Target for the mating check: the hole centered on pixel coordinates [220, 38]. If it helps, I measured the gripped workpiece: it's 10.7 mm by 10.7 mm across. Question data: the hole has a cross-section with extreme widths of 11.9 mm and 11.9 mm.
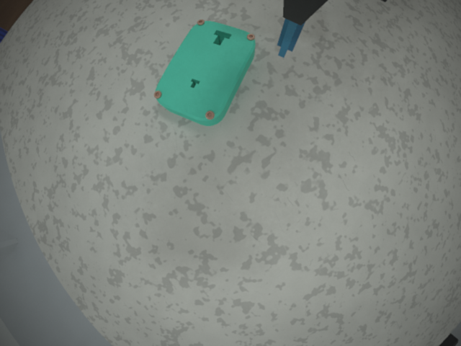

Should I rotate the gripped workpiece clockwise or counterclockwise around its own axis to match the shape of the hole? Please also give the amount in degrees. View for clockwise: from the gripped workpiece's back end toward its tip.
0 deg
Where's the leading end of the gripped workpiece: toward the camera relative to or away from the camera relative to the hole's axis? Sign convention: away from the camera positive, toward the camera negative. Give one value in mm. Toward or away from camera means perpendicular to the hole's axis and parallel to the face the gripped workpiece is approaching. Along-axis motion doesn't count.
-12.7
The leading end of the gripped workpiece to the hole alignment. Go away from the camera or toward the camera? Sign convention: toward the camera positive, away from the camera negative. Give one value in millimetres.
-12.7
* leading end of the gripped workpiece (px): [283, 50]
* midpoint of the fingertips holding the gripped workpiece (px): [296, 11]
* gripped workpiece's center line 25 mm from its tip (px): [292, 26]
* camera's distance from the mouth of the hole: 15.7 cm
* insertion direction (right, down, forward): [0.06, -0.01, 1.00]
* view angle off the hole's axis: 37 deg
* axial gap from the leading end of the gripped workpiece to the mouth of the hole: 7.8 mm
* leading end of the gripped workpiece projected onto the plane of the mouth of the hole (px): [281, 56]
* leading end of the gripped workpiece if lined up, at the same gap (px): [219, 31]
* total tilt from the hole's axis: 2 deg
